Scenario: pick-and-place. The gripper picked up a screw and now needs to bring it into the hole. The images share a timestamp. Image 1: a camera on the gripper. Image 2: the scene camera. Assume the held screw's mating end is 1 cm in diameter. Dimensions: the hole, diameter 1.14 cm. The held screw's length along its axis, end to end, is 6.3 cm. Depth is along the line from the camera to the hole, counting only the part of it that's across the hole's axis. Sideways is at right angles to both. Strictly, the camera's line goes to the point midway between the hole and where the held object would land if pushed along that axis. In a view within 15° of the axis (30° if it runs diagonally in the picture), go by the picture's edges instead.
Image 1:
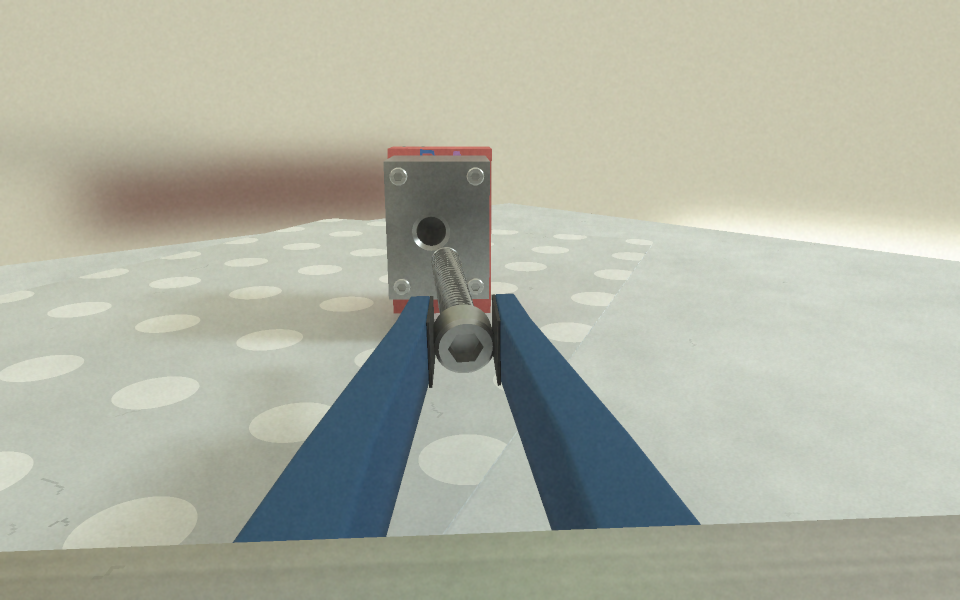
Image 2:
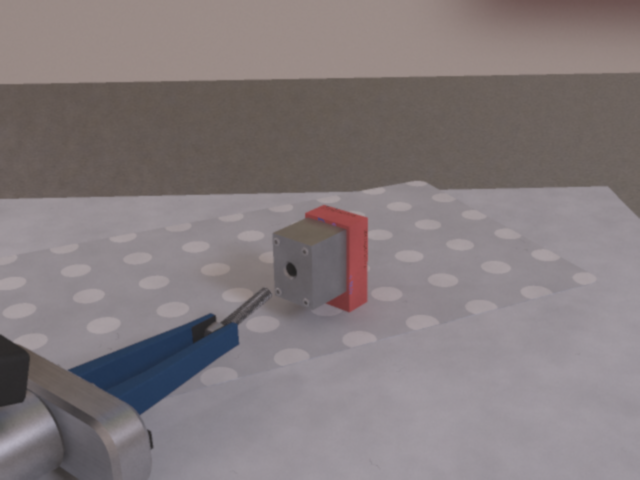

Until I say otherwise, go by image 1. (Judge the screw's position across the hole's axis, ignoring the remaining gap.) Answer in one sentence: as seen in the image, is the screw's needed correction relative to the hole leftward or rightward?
Its needed correction is leftward.
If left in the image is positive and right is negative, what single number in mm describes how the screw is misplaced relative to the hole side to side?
-6 mm
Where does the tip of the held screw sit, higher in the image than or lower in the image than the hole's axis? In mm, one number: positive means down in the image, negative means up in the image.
+4
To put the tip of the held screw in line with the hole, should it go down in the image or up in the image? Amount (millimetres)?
up, 4 mm
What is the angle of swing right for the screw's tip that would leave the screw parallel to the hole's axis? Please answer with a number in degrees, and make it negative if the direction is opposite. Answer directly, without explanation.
+6
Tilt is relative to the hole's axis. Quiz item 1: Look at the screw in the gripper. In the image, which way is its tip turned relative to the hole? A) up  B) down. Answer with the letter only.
A
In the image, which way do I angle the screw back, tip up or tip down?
Tip down
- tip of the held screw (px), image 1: (445, 259)
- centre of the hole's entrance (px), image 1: (431, 232)
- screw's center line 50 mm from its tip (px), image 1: (460, 324)
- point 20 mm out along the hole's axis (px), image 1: (428, 241)
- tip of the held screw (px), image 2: (267, 292)
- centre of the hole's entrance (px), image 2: (290, 270)
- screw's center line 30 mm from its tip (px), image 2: (242, 313)
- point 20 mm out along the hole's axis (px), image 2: (272, 279)
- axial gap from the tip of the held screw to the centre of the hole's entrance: 32 mm
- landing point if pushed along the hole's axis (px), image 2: (296, 277)
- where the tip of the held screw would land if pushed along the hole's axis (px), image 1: (446, 242)
